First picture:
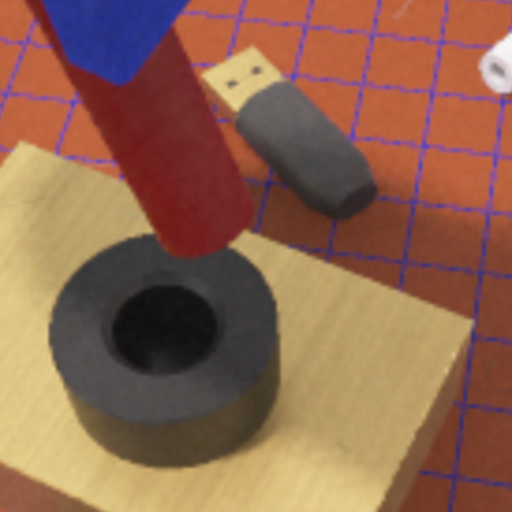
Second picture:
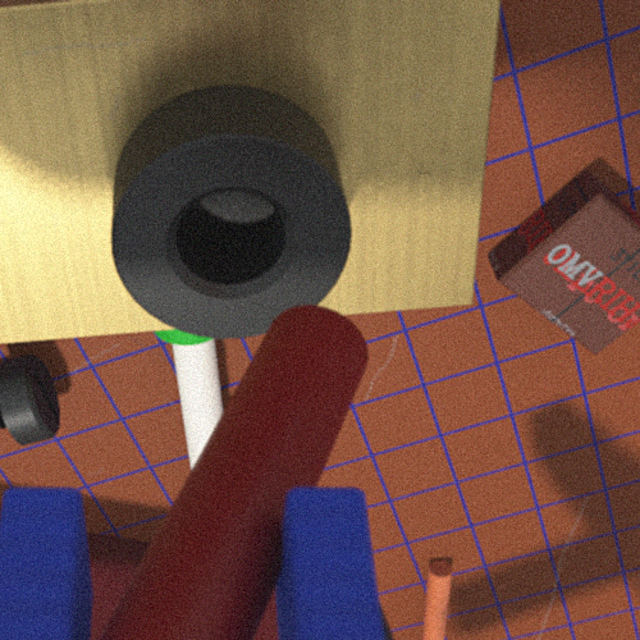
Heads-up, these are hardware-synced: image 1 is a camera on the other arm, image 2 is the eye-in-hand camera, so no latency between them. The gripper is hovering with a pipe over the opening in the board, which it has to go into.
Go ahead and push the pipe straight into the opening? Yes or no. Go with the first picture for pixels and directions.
No. Tilt the pipe's tail end 15 degrees right and 16 degrees closer to the camera, pivoting on its tip. Shift the pipe 7.2 mm left and 3.9 mm farther from the camera. Then push it straight in.
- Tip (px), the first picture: [206, 221]
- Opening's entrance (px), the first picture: [163, 322]
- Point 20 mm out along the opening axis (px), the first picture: [141, 225]
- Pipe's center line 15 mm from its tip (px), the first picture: [149, 108]
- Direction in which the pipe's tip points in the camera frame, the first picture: [0.32, 0.58, 0.74]
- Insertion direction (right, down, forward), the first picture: [0.01, 0.43, 0.90]
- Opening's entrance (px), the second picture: [231, 245]
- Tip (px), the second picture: [317, 348]
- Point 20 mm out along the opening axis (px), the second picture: [240, 343]
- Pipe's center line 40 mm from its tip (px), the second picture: [185, 623]
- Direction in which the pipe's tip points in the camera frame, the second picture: [0.36, -0.59, 0.72]
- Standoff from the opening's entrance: 23.7 mm
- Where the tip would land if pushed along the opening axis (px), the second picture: [296, 230]
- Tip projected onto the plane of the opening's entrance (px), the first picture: [222, 337]
